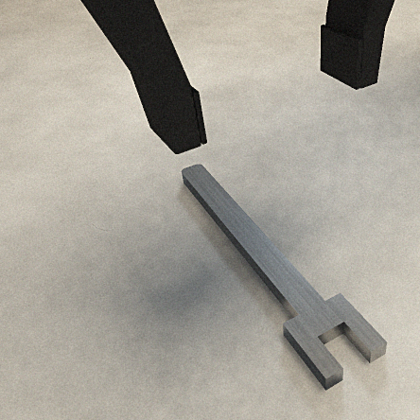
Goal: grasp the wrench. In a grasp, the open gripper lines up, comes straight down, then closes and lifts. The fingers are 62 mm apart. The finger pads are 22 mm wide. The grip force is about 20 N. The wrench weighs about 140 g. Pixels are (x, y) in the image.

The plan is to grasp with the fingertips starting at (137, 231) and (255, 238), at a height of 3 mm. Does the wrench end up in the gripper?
No.
